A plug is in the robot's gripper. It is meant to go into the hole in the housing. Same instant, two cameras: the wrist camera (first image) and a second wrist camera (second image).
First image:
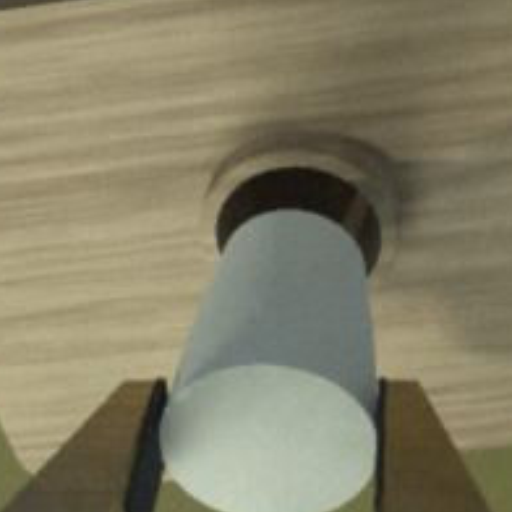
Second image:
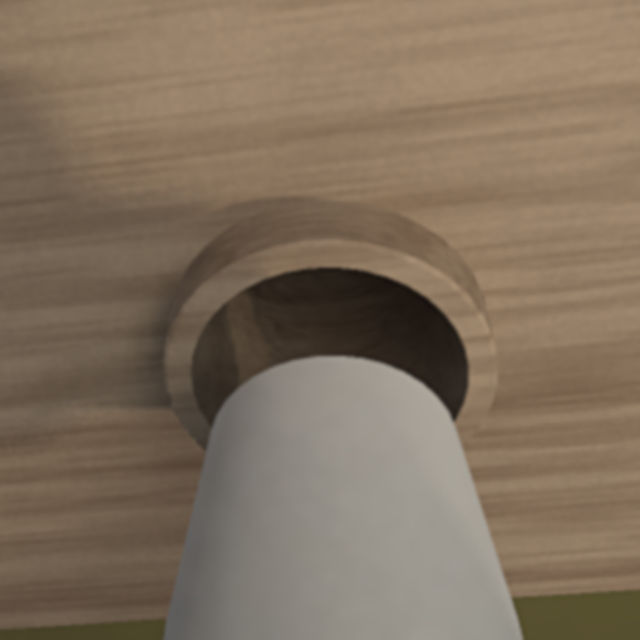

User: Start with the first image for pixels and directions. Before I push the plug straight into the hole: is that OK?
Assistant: Yes. It's lined up and straight, so guide it straight in.
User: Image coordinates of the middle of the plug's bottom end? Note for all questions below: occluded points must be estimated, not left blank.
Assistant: (293, 270)
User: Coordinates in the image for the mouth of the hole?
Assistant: (299, 238)
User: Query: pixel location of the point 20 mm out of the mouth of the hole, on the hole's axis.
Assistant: (288, 312)
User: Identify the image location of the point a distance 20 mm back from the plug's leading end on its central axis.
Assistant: (282, 350)
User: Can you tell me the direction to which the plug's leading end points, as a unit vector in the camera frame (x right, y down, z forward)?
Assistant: [0.00, -0.59, 0.81]
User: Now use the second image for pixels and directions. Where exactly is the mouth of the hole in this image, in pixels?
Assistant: (328, 379)
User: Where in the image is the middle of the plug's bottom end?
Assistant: (333, 452)
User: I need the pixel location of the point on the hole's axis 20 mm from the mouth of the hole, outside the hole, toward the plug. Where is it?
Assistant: (335, 546)
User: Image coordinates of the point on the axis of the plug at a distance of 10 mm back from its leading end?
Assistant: (336, 542)
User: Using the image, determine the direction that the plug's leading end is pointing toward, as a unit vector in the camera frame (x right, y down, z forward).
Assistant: [0.06, -0.46, 0.89]
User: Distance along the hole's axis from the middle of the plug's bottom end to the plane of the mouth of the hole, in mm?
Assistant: 9.4 mm
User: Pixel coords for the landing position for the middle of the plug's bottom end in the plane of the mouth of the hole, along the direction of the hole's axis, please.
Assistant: (330, 380)
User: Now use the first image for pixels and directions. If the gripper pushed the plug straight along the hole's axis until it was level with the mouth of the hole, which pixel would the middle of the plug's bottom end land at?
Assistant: (298, 237)
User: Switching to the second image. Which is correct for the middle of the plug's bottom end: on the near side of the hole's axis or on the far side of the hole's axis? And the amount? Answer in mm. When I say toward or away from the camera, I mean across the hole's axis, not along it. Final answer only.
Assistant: 0.2 mm to the far side
